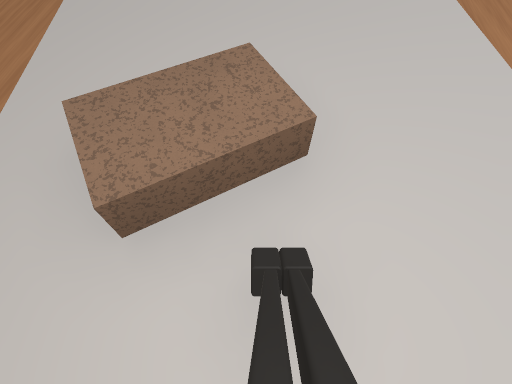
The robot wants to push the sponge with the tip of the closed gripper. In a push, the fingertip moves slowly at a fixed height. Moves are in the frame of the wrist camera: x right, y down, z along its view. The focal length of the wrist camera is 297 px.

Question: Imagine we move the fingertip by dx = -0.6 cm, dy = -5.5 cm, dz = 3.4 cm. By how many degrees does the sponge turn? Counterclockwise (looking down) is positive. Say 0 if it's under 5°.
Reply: 19

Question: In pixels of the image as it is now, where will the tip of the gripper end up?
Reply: (261, 138)

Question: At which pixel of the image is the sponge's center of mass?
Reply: (192, 129)

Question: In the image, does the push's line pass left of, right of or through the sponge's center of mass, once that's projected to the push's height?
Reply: Right of it

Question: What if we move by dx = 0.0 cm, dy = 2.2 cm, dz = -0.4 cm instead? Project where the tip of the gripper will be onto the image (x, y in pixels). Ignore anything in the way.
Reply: (279, 319)
